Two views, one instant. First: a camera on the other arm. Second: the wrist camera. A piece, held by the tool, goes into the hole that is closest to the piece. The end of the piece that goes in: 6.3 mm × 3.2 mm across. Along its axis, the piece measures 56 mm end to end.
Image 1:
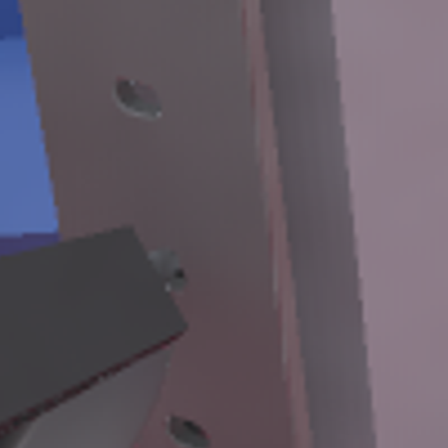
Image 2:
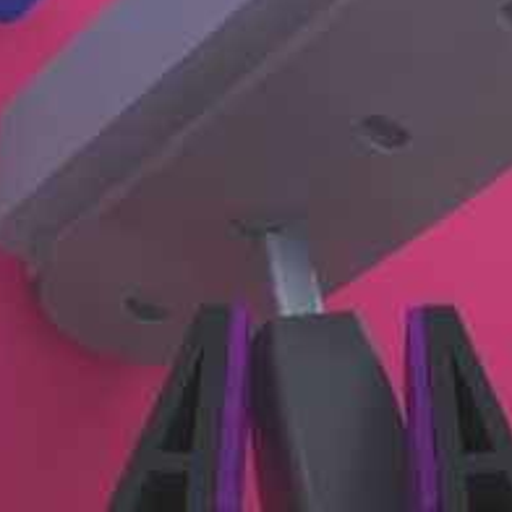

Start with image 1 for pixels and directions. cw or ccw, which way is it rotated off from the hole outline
ccw

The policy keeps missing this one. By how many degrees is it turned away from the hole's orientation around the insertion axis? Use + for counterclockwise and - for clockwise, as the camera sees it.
26.7°

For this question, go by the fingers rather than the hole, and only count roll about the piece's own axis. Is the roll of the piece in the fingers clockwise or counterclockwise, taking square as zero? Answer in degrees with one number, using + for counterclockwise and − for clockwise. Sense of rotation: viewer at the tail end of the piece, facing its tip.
-20.2

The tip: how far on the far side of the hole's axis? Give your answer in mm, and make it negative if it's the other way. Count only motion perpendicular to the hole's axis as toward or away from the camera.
-3.1

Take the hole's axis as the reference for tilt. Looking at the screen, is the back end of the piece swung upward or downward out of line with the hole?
downward

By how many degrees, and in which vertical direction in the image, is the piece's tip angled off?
17.0° up

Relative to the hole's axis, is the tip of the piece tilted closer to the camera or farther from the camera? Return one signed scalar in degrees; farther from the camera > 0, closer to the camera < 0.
+9.5

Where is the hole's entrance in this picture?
(162, 273)

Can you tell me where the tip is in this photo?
(158, 262)

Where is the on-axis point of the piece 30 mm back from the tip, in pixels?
(48, 431)

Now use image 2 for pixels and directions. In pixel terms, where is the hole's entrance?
(255, 230)

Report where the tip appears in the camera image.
(281, 236)

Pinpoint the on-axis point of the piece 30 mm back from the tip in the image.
(333, 467)

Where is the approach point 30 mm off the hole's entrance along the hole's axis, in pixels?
(270, 435)

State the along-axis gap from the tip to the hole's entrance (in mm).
2.0 mm

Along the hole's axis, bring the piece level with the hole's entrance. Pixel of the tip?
(280, 224)

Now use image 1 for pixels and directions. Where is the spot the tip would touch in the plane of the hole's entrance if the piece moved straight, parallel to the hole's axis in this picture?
(169, 255)

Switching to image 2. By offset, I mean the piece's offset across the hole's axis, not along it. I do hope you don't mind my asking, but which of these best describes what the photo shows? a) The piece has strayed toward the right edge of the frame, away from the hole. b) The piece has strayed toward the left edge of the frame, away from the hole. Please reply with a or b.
a
